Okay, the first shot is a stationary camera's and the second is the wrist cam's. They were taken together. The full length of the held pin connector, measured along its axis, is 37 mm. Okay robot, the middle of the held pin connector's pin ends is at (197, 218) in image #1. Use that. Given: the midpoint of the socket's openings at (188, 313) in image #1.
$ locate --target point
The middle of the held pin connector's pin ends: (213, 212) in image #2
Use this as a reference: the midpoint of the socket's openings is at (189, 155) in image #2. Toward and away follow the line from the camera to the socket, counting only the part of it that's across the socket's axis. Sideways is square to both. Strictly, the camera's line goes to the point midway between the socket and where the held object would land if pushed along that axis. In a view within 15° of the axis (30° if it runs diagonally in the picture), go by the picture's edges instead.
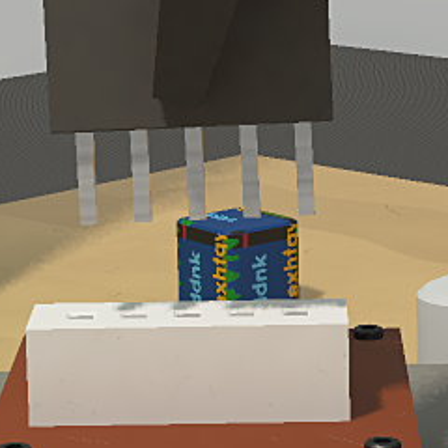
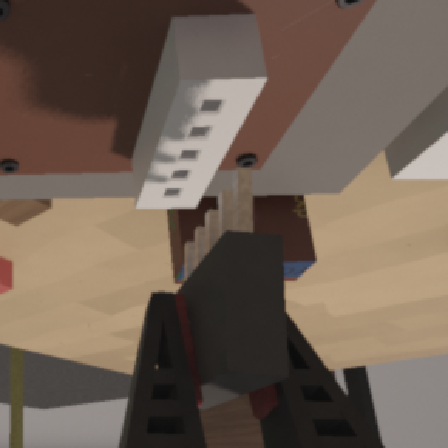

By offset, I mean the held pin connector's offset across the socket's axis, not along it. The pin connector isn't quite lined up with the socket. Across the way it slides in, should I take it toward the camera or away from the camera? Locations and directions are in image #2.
away
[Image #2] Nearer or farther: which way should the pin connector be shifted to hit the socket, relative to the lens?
Farther
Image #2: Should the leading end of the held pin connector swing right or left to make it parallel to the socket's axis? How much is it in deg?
Left, 6 degrees
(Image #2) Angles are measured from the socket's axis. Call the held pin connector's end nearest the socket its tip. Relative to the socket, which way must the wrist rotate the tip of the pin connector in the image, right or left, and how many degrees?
Left, 6 degrees
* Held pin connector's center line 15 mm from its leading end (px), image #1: (192, 117)
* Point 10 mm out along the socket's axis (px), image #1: (186, 248)
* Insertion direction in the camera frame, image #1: [0.03, 0.98, 0.19]
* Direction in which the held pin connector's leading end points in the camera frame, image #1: [0.05, 0.99, 0.09]
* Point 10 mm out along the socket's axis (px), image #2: (194, 196)
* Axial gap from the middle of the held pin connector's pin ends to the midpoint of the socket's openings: 15.0 mm
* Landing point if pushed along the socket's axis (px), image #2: (205, 150)
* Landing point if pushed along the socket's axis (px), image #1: (200, 318)
